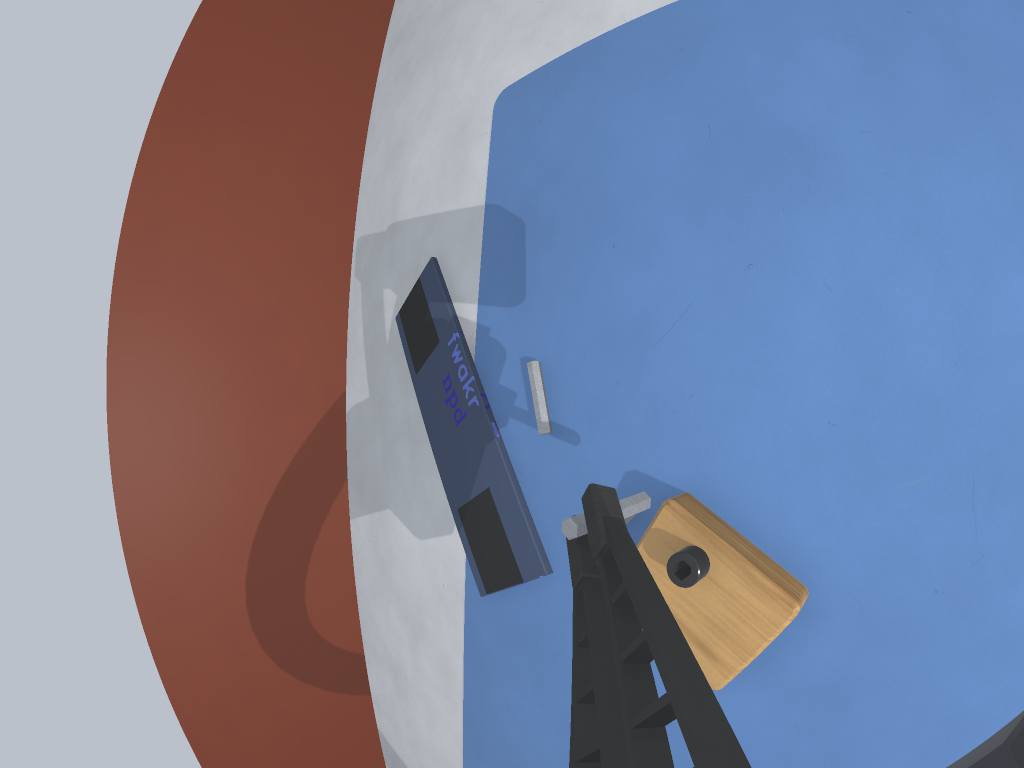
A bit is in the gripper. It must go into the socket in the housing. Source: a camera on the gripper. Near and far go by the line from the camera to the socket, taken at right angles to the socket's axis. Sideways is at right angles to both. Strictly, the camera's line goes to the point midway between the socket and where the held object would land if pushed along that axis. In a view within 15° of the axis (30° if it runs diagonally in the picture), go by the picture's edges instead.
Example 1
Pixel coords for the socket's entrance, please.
(682, 570)
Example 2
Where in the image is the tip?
(644, 500)
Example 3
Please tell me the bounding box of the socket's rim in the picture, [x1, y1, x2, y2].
[673, 560, 691, 580]
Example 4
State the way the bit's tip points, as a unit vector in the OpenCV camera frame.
[0.79, -0.03, 0.62]
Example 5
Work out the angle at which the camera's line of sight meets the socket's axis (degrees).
35
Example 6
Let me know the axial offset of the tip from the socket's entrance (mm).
4.2
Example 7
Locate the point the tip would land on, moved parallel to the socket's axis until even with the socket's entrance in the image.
(651, 498)
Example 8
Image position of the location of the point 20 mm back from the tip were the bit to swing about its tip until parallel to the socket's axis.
(600, 516)
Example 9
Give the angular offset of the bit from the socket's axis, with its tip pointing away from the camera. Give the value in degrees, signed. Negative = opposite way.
-3
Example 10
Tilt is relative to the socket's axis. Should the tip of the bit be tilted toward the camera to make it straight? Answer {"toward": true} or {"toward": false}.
{"toward": false}
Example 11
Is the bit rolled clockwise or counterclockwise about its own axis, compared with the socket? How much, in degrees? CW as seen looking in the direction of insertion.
3° clockwise
